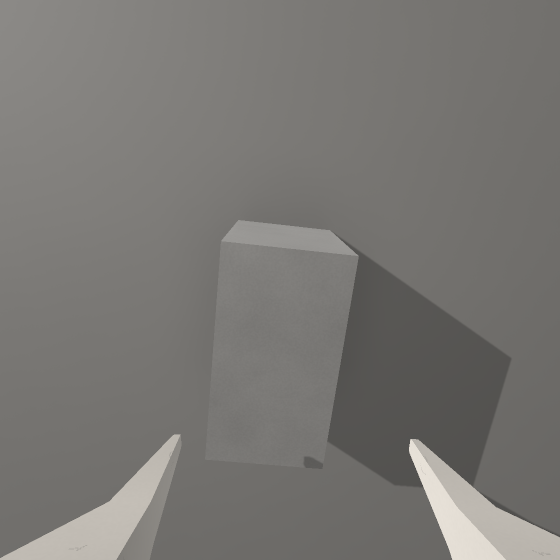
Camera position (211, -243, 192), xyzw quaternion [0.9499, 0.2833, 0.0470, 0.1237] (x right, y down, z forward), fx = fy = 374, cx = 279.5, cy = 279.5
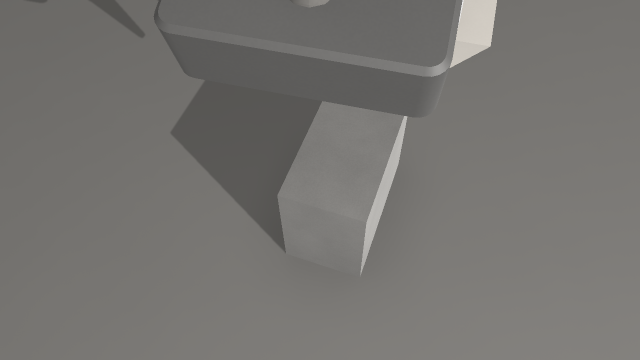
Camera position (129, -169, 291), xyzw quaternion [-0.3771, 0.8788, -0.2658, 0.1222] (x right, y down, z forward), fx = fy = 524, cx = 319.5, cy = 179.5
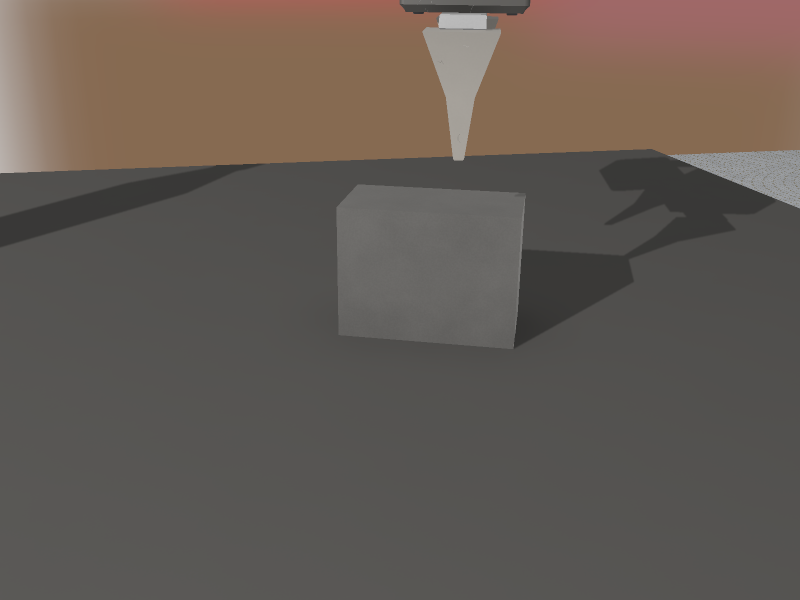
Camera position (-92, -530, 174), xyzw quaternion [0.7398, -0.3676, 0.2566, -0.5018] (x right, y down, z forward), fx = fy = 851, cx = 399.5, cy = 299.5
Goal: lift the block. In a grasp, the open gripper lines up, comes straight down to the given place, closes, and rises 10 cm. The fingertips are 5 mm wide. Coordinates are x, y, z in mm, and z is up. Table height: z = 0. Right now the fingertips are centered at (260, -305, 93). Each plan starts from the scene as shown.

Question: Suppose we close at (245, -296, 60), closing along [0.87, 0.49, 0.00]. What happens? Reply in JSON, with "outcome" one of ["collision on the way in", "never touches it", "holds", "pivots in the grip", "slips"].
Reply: {"outcome": "holds"}

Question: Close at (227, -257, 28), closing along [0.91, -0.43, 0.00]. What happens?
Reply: A finger hits the block on the way in.

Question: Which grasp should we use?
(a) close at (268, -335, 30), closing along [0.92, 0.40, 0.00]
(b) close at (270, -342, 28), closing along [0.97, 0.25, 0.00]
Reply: (a)

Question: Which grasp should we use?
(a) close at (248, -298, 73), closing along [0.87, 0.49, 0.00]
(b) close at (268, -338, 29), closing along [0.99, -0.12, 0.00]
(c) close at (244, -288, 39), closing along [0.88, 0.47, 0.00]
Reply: (c)

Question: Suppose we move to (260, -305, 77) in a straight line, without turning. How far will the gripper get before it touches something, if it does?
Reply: All the way

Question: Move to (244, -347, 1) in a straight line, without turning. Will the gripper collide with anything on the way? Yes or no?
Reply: Yes

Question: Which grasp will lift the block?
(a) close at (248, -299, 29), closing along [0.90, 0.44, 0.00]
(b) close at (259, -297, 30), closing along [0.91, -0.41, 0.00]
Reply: (a)

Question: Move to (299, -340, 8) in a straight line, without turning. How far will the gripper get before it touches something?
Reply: About 33 mm

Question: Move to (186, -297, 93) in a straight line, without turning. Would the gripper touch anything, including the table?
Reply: No
